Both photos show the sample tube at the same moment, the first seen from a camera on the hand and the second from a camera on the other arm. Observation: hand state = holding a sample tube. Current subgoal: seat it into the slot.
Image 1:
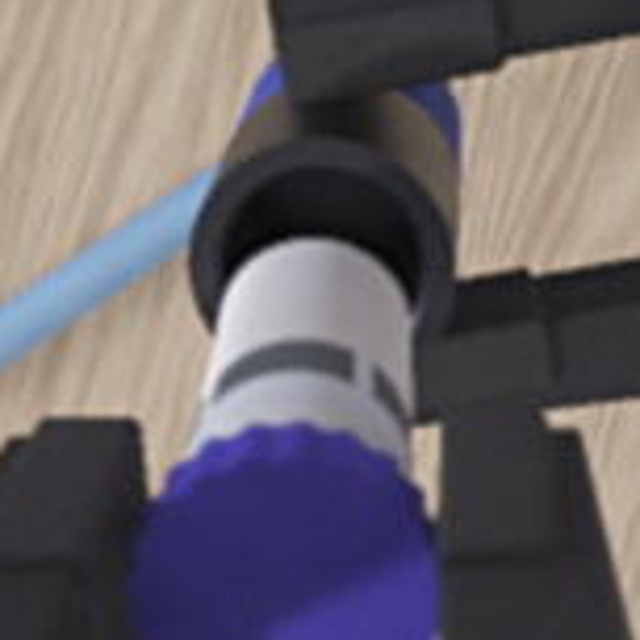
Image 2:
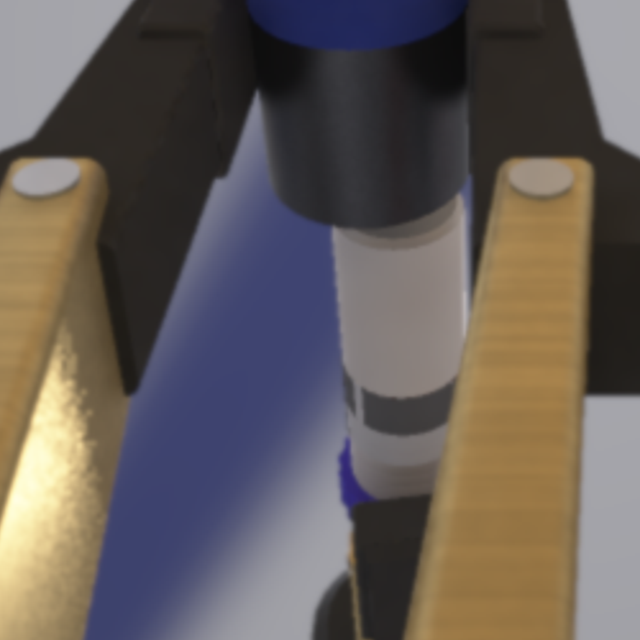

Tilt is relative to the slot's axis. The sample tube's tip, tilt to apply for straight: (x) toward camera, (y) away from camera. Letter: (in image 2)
x
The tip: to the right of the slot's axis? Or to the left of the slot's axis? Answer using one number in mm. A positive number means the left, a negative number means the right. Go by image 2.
-2.9
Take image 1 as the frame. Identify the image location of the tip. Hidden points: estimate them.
(316, 327)
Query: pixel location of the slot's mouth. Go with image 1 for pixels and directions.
(322, 270)
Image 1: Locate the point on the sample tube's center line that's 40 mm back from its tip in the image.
(294, 534)
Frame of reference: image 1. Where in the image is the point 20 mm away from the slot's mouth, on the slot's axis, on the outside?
(303, 353)
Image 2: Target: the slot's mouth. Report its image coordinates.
(370, 163)
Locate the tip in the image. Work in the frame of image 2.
(397, 201)
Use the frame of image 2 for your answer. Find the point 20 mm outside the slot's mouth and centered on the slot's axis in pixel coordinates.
(378, 291)
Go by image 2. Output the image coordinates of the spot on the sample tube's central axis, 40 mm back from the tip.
(409, 438)
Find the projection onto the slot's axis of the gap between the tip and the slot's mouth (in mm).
6.2 mm
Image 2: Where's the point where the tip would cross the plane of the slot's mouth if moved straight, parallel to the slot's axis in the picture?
(395, 160)
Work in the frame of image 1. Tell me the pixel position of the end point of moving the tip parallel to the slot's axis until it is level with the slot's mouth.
(321, 302)
